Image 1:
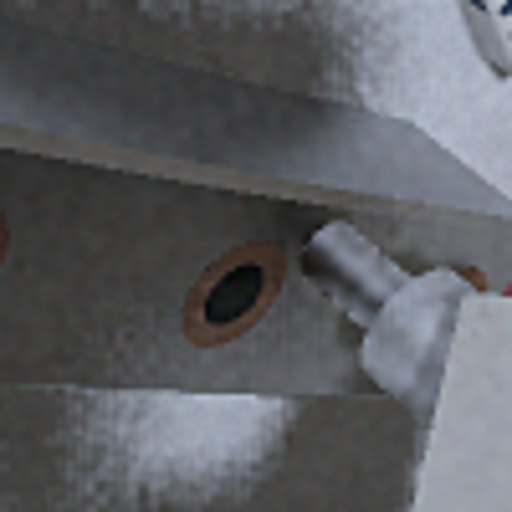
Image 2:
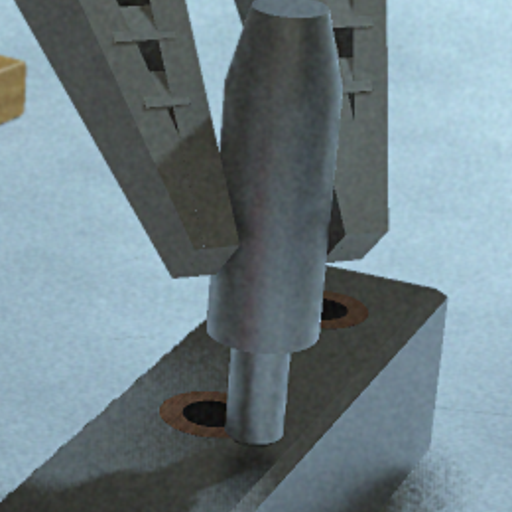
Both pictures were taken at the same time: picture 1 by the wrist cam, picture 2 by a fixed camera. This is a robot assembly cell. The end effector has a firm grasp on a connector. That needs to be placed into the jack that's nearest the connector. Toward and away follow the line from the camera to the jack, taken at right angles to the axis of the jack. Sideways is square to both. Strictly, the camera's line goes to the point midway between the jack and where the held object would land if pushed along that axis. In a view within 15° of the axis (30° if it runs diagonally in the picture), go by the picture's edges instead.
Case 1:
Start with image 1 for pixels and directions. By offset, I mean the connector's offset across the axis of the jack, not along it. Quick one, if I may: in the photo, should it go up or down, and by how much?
Down, 7.6 mm

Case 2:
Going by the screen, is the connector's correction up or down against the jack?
The correction is down on the screen.

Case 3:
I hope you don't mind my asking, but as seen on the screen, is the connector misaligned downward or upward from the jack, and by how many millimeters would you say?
Upward, 7.6 mm

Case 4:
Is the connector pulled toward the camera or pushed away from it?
pushed

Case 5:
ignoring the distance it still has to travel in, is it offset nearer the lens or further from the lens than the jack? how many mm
further from the lens, 2.5 mm

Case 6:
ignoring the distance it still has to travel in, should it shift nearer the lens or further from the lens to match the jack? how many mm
nearer the lens, 2.5 mm
